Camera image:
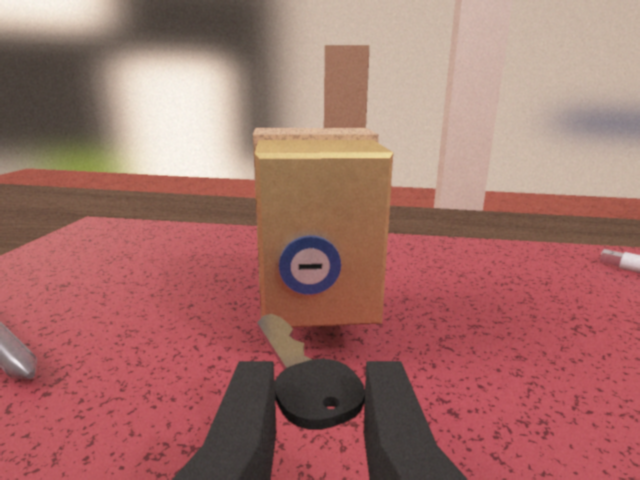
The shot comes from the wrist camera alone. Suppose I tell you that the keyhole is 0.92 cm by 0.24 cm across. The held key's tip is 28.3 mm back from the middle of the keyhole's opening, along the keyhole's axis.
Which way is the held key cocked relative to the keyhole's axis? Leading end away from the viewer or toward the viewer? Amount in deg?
2° toward
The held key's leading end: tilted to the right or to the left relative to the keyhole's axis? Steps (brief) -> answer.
Leading end at (267, 317)
30 mm back along its center line: (304, 370)
If it were straight, that would be at (265, 376)
The difference has a component of 39.5 px to the right
At about 3.81 px/mm, that's 39.5 / 3.81 = 10.4 mm
Its rear end leans asin(10.4 / 30) = 20° that way, so its leading end points to the left
Final answer: left
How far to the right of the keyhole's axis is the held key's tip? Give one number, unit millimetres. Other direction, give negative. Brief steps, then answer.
Leading end at (267, 317), keyhole at (310, 266)
Gap along the axis ≈ 28.3 mm
Pushed straight in, it lands at (268, 280)
Its miss has a component of 42.3 px to the left
Scale that way ≈ 2.6 px/mm
Offset = 42.3 / 2.6 = 16.3 mm
Final answer: -16.3
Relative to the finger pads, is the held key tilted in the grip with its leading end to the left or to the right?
left
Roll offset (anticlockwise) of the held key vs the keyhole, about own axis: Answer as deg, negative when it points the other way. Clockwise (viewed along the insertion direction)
0
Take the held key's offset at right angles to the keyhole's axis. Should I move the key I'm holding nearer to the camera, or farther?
I should move it nearer.
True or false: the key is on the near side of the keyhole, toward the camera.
False
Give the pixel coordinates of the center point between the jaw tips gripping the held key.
(319, 398)
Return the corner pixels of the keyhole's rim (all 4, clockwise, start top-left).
(298, 264), (322, 263), (322, 269), (298, 269)
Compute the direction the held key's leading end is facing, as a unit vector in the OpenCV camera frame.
[-0.43, -0.32, 0.84]
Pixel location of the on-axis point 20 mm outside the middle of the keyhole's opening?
(314, 290)
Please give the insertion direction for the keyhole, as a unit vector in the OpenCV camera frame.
[-0.09, -0.34, 0.93]
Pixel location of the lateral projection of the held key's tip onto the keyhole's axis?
(316, 301)
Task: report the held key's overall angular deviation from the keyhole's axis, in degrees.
20
